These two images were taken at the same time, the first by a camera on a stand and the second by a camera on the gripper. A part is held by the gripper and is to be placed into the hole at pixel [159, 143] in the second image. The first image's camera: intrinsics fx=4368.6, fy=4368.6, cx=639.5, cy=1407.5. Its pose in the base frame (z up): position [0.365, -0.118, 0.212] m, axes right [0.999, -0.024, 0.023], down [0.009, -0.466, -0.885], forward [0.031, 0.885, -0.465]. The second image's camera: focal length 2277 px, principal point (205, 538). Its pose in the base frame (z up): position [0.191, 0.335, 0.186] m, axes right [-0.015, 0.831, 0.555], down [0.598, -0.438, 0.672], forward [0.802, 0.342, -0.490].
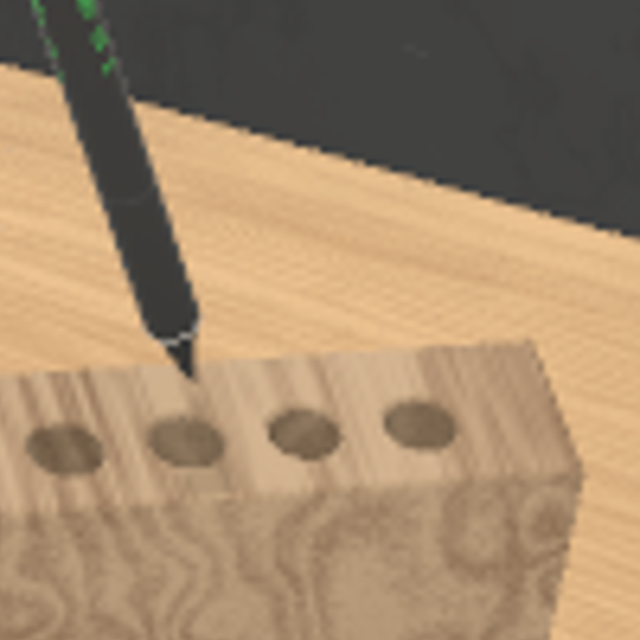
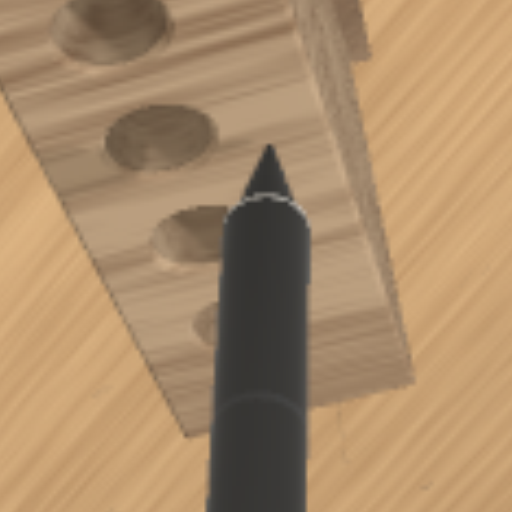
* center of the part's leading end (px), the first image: (193, 381)
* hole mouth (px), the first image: (187, 439)
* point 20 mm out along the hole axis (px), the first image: (202, 311)
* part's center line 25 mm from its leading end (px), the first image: (147, 245)
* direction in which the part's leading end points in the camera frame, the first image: [0.13, 0.43, 0.89]
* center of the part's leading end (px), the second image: (269, 147)
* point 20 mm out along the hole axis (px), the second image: (189, 340)
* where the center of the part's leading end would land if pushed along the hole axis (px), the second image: (267, 136)
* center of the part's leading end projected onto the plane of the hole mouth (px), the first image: (192, 389)
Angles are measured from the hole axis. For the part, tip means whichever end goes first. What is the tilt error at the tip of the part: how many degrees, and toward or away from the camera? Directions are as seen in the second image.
18.6° away from the camera
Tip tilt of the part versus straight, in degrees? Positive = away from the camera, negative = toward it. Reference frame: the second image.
+18.6°
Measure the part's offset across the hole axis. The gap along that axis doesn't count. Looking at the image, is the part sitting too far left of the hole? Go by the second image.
No
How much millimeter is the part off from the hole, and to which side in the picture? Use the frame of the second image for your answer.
9.1 mm to the right
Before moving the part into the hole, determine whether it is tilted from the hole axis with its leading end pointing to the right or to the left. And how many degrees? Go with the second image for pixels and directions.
right, 7.5°
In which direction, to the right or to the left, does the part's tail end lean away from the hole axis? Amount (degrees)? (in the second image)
left, 7.5°
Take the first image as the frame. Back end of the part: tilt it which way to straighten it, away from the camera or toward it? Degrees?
Away from the camera, 10.9°
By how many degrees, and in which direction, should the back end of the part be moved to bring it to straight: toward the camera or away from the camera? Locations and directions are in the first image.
10.9°, away from the camera
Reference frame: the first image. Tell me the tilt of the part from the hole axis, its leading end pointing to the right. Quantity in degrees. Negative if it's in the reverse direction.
16.9
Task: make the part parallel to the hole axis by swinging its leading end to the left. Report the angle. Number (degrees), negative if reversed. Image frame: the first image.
16.9
